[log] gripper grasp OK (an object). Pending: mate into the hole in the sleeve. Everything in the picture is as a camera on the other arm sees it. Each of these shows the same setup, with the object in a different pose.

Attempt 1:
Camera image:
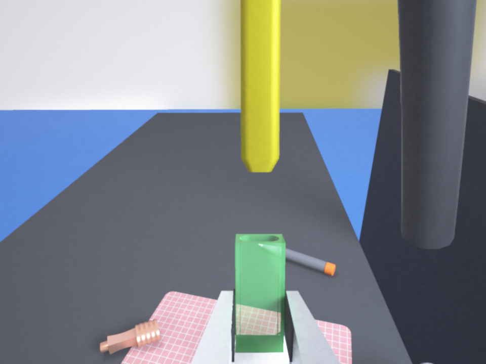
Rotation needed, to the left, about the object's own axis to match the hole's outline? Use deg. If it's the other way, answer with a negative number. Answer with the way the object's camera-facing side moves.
-4
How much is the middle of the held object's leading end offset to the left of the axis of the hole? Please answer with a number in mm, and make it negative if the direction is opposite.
0.0

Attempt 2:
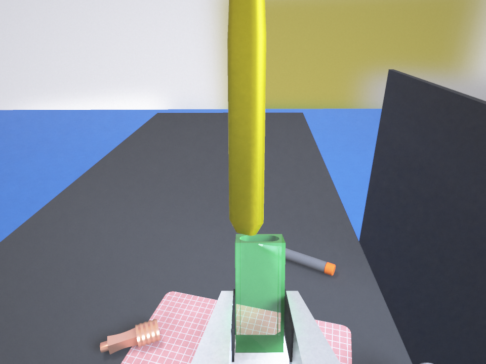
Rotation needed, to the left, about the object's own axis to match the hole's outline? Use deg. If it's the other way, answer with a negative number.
-31
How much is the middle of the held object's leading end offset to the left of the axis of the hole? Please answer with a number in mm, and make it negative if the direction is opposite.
4.2

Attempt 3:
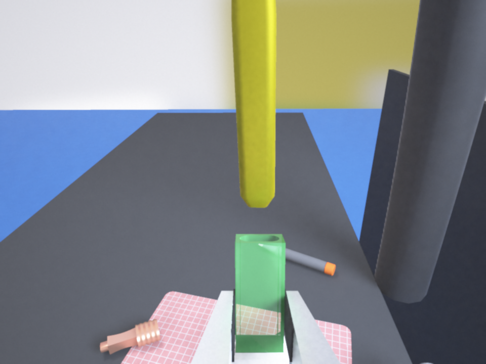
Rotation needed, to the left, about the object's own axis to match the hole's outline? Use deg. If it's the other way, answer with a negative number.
-6
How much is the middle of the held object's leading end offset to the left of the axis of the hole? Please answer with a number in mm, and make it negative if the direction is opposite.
0.7
